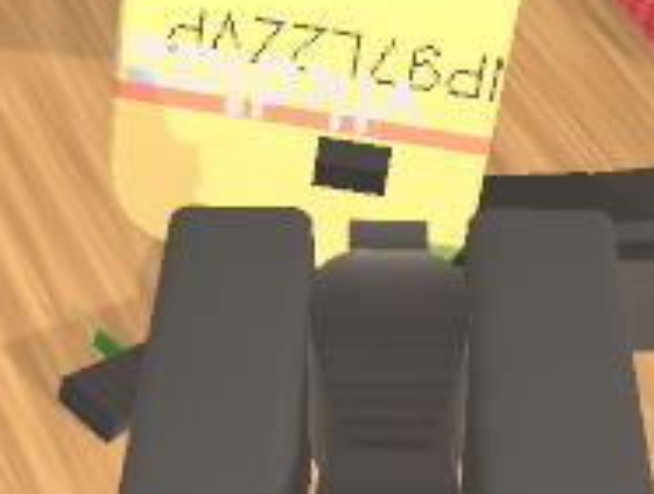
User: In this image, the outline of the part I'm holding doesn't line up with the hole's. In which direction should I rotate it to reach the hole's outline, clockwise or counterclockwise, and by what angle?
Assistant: Clockwise, 9°.
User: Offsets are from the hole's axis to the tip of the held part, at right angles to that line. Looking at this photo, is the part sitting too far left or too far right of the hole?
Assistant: It's sitting too far right.
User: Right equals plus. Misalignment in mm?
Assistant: 3 mm
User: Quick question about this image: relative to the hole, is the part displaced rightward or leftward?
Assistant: It's displaced rightward.
